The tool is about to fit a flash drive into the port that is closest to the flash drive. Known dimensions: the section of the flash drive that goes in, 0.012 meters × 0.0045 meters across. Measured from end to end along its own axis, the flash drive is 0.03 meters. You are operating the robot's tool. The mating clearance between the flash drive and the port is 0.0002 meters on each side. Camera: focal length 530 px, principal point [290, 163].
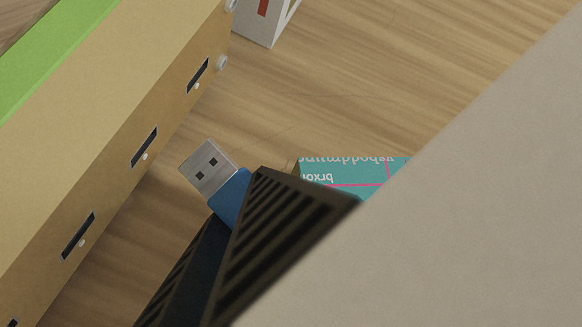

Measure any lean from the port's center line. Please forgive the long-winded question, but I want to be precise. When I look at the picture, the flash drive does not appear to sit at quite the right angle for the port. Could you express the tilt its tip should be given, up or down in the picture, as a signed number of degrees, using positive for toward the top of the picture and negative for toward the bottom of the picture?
-18°
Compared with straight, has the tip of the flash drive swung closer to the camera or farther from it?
closer
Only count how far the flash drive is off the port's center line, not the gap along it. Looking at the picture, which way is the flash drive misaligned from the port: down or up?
Up
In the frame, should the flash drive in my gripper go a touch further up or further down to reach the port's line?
down
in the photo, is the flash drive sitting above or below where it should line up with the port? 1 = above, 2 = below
1
